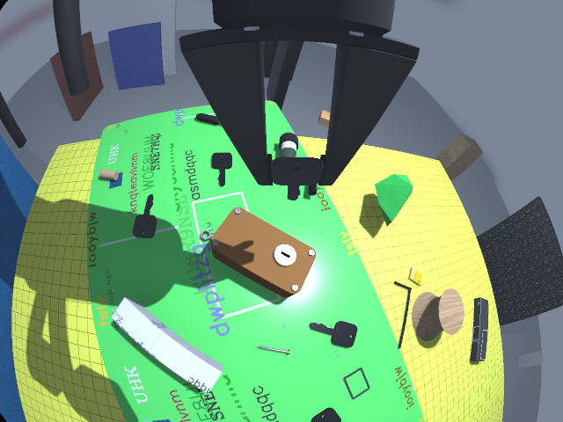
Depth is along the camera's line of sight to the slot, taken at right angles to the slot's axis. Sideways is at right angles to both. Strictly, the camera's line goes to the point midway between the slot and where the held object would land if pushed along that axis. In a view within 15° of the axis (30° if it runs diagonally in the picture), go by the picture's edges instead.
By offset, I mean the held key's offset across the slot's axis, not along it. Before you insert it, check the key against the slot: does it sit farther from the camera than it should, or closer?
Farther

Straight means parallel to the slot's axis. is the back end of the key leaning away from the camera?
no

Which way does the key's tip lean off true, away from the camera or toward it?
Away

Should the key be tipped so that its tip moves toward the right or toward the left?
Its tip should move toward the left.

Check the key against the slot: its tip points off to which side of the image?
Right

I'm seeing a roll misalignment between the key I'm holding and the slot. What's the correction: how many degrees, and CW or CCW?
28° CW

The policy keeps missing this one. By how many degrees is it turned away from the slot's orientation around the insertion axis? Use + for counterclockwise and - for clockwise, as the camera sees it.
28°
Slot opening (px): (285, 254)
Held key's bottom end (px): (293, 199)
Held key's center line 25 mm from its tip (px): (295, 183)
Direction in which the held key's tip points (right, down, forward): [-0.01, 0.30, 0.96]
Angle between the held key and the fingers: 23 deg
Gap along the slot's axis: 54.6 mm
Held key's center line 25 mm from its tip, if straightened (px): (304, 176)
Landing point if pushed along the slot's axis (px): (277, 231)
